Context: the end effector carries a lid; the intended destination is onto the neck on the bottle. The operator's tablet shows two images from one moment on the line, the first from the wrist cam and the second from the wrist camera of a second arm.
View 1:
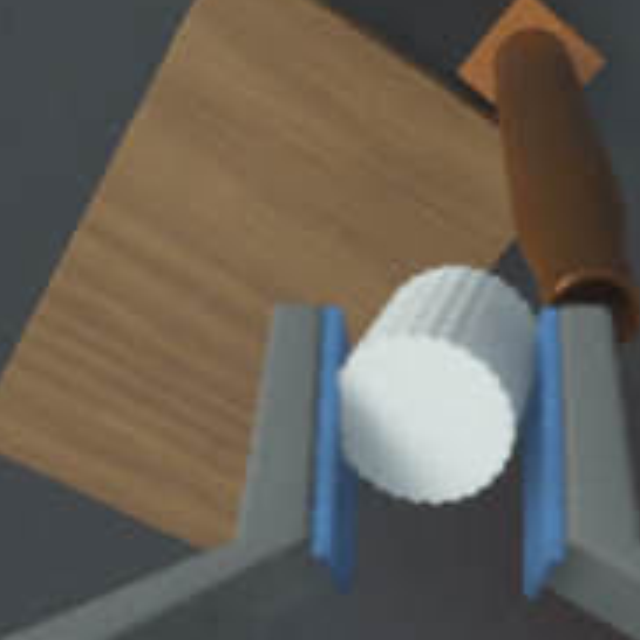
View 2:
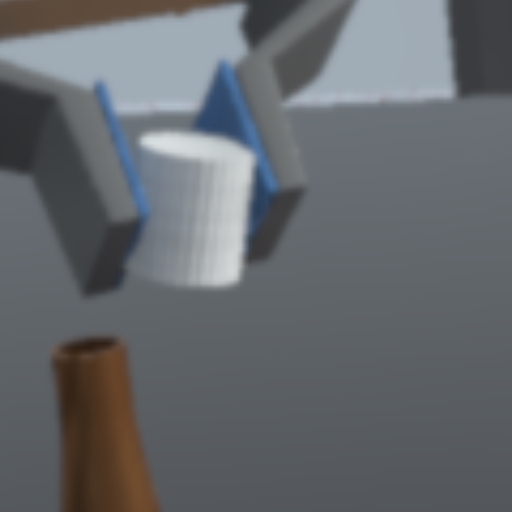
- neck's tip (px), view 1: (594, 316)
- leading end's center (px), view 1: (460, 342)
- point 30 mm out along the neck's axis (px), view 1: (635, 479)
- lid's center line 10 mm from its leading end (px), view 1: (440, 382)
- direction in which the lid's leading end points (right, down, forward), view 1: [0.21, -0.45, 0.87]
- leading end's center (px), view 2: (181, 269)
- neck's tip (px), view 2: (88, 345)
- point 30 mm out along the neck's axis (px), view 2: (61, 142)
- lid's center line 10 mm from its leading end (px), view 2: (189, 203)
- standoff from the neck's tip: 8.6 mm
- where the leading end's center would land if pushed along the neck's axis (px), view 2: (188, 326)
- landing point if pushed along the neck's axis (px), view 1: (459, 303)
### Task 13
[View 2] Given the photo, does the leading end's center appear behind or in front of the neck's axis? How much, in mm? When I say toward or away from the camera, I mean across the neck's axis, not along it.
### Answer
3.3 mm behind
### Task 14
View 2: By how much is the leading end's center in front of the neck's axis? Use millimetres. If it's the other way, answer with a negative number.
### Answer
-3.3
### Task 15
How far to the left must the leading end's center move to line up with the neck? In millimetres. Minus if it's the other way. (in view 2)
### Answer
14.8
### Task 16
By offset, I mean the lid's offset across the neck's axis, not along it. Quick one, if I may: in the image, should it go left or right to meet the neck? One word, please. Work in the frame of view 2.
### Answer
left
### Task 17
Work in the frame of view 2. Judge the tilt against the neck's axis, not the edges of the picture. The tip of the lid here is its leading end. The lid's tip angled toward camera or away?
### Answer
away
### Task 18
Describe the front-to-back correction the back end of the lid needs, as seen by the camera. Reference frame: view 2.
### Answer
Leaning away from the camera
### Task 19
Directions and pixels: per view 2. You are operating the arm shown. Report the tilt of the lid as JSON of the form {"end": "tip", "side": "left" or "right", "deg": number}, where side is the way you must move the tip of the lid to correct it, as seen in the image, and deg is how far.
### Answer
{"end": "tip", "side": "right", "deg": 13}
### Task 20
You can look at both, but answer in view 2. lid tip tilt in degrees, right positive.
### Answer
-13
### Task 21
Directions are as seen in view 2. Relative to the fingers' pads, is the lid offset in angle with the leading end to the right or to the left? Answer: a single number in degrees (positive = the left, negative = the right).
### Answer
12
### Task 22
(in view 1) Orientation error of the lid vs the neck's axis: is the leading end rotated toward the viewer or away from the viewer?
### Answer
away
